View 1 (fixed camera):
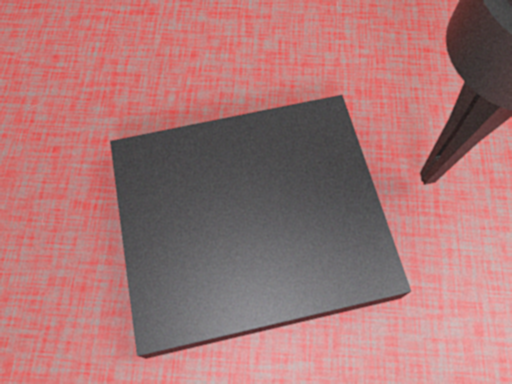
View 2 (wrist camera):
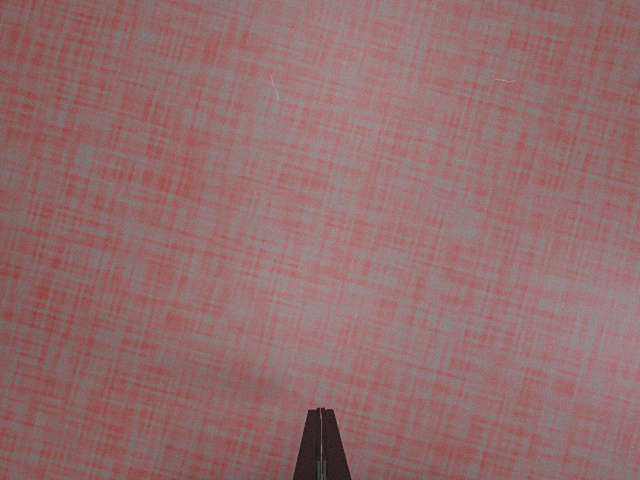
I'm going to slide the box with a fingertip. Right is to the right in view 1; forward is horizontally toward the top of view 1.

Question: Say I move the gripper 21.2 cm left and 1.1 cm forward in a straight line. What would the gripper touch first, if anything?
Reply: The box
